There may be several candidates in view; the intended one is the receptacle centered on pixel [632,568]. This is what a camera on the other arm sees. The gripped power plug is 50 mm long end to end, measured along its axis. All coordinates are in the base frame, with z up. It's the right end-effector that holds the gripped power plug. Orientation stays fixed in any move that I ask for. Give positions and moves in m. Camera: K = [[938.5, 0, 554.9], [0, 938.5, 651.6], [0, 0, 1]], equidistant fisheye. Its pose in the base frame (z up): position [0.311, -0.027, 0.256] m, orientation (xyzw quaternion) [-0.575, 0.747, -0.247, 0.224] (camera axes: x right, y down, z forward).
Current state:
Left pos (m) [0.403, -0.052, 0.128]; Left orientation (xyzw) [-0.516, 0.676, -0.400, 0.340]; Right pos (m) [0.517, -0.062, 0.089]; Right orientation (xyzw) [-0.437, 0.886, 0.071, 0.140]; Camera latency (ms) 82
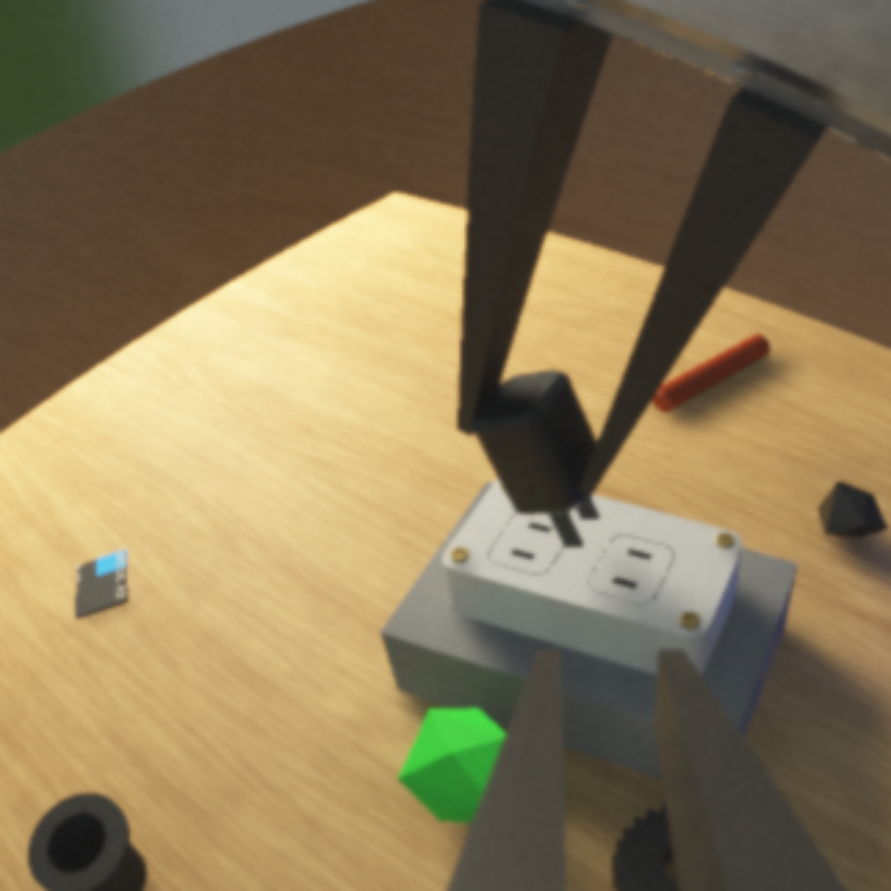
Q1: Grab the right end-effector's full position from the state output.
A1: [0.517, -0.062, 0.089]
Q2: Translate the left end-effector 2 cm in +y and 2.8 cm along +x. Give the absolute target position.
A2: [0.431, -0.032, 0.128]
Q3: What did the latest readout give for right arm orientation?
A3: [-0.437, 0.886, 0.071, 0.140]
